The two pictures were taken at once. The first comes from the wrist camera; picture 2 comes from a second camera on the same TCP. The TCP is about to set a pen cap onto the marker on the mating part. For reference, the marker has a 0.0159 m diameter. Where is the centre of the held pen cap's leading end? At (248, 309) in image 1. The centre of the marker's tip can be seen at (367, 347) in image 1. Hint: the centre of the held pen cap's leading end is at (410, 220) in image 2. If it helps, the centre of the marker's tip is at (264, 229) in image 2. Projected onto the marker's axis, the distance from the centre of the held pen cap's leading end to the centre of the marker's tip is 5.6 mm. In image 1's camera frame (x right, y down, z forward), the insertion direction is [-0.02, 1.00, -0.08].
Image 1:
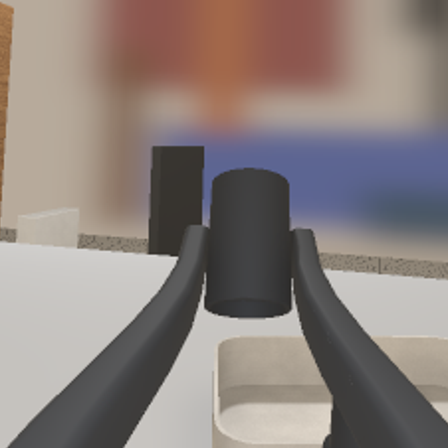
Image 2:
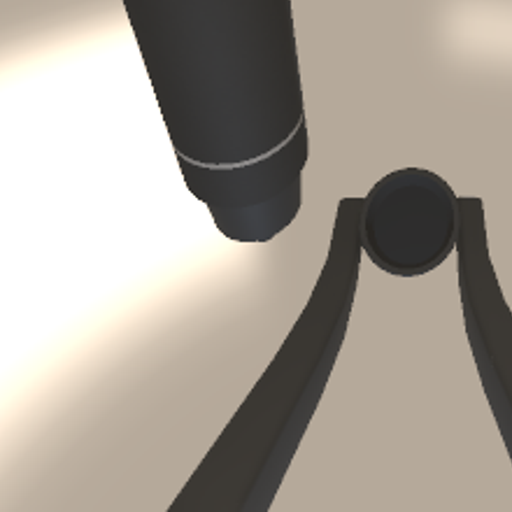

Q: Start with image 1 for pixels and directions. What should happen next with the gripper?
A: Tilt the pen cap's back end 3° right and 29° towards the camera, pivoting on its leading end. Move the pen cap 26.4 mm right and 2.0 mm towards the camera. Then slide it straight on.
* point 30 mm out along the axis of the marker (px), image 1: (368, 207)
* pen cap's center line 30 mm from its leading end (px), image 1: (250, 188)
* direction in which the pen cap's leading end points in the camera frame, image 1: [-0.02, 0.83, -0.56]
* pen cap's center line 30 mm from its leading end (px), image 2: (411, 224)
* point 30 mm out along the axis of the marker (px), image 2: (282, 308)
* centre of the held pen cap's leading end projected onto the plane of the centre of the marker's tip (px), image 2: (410, 204)
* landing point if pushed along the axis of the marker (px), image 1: (247, 335)
